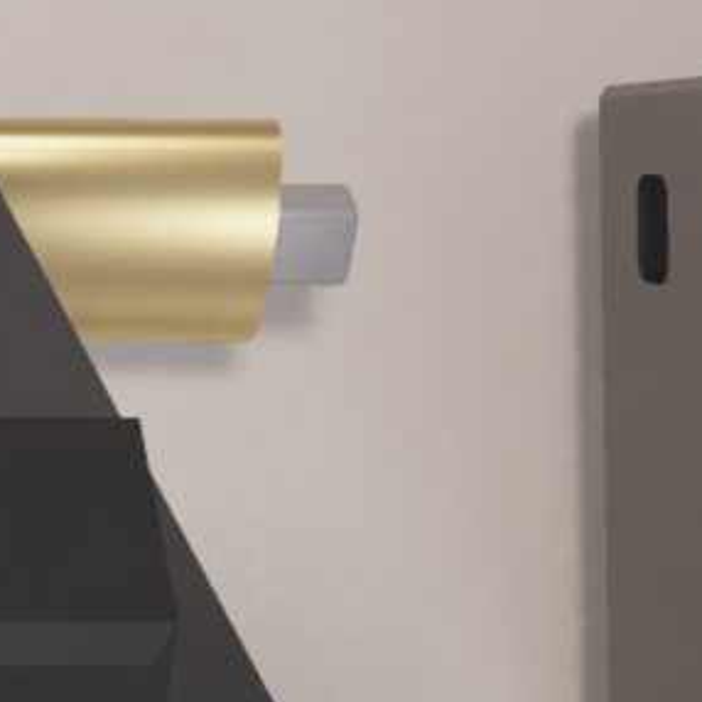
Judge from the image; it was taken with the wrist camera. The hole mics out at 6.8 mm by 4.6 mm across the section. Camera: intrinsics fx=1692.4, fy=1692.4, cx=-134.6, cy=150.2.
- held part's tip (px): (345, 234)
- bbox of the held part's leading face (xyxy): [333, 184, 358, 284]
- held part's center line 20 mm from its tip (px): (34, 233)
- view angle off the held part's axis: 74.9°
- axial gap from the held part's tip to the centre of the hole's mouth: 18.4 mm
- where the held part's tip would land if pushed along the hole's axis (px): (636, 231)
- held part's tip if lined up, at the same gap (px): (355, 232)
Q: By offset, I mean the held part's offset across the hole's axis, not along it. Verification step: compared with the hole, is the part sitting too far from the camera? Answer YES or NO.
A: YES
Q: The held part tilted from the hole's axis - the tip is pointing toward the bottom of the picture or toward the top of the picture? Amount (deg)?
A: down, 1.1°
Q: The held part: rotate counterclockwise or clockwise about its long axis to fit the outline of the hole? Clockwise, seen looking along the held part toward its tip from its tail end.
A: counterclockwise
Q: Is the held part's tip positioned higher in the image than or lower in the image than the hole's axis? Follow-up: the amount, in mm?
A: lower, 0.1 mm
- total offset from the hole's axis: 2.4 mm
